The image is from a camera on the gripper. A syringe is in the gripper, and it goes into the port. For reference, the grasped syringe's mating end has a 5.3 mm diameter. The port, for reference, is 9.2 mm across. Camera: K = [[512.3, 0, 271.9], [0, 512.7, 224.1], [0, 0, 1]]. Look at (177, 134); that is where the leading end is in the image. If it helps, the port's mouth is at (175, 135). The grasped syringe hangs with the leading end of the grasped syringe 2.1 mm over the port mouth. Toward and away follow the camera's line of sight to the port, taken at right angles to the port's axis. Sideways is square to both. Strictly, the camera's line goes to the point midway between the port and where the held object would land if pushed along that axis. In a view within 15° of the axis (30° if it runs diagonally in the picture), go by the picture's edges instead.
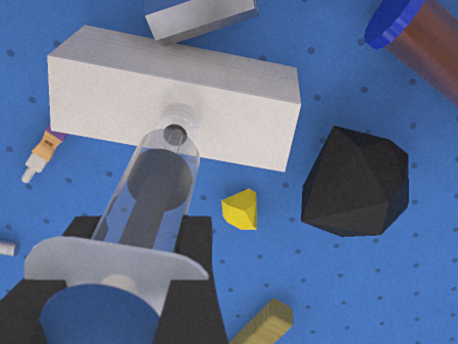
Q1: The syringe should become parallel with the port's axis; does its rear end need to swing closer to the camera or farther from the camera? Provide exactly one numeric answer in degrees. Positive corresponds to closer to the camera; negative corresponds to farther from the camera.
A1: 0
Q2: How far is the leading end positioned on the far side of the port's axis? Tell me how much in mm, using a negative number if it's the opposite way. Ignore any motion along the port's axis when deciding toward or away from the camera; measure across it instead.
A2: -1.7
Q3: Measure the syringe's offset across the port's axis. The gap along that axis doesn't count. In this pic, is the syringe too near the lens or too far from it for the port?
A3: Too near
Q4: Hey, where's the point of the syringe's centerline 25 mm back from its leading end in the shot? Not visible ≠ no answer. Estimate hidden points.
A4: (165, 164)
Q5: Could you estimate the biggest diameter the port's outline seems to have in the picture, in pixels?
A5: 24
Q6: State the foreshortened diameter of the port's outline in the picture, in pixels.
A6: 21
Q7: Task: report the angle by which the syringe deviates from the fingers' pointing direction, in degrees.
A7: 0
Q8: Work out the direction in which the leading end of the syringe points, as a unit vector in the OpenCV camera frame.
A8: [0.00, -0.56, 0.83]
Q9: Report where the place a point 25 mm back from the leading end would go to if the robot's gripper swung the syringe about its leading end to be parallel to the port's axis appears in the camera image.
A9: (166, 165)
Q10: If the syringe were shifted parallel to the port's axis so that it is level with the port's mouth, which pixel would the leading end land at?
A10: (178, 131)
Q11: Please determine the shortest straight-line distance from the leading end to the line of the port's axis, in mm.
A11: 1.8
